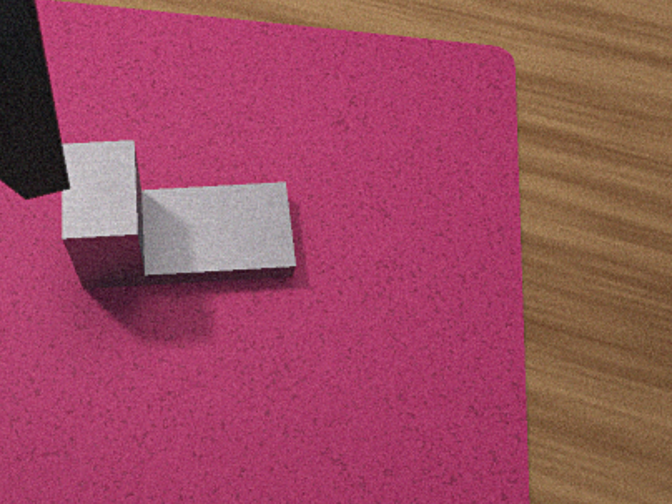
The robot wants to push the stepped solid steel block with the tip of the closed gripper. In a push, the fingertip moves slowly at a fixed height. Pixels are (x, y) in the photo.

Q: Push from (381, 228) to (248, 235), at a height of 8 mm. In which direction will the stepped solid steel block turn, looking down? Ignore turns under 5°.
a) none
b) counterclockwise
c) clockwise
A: a
